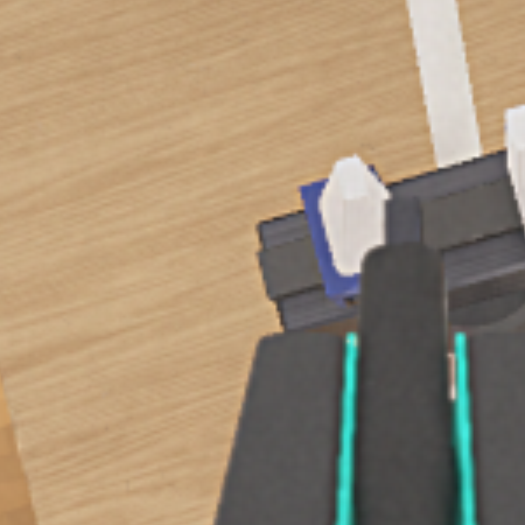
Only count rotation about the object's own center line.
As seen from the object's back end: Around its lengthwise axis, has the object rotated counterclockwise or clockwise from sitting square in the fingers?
counterclockwise
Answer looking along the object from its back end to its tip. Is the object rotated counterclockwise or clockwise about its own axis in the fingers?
counterclockwise
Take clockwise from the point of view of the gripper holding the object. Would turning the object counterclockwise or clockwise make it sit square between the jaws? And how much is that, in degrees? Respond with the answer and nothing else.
clockwise, 5 deg
